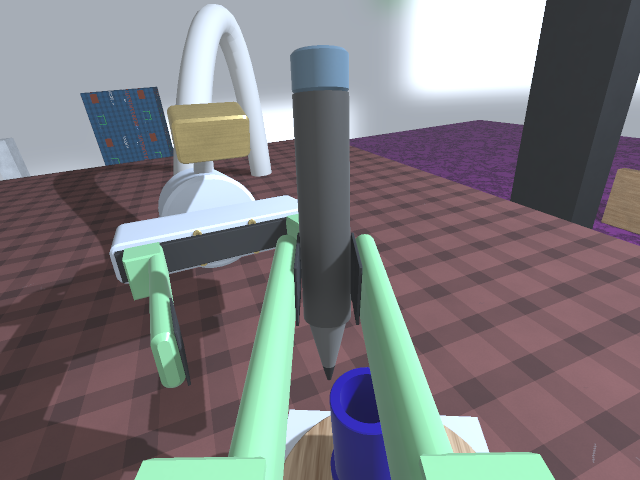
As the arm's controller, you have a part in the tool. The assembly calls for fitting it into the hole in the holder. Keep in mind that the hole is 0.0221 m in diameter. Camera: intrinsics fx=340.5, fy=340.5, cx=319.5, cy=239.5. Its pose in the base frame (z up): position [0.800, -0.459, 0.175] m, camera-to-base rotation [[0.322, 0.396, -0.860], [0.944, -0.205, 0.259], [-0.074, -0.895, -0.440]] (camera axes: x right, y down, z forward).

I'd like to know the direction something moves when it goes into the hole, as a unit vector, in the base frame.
[0.00, 0.00, -1.00]
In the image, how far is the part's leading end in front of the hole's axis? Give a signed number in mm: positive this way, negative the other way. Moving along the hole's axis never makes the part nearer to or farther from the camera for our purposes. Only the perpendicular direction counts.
-8
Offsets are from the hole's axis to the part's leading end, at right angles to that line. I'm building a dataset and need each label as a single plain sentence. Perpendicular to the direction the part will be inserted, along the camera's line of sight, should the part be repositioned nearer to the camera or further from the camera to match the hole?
It should be repositioned nearer to the camera.
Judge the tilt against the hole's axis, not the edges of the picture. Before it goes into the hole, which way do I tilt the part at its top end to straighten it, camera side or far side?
Camera side
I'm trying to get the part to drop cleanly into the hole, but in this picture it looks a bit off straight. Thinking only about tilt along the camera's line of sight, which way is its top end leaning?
Away from the camera
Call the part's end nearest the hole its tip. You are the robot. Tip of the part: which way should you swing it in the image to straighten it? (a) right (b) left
a
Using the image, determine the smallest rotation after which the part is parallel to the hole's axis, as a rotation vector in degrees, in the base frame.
[5, 8, 0]
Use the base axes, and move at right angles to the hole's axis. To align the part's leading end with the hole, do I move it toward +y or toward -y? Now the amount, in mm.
+y, 11 mm
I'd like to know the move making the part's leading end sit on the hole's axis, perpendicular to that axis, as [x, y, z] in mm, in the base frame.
[12.9, 11.3, 0.0]
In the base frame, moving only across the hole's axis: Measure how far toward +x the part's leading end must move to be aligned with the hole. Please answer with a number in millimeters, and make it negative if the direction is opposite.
+13
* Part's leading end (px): [329, 378]
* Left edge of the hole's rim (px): [339, 397]
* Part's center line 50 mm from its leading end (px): [325, 263]
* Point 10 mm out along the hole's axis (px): [368, 378]
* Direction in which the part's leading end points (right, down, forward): [0.03, 0.96, 0.29]
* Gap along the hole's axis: 1 mm
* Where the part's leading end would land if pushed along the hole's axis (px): [329, 380]
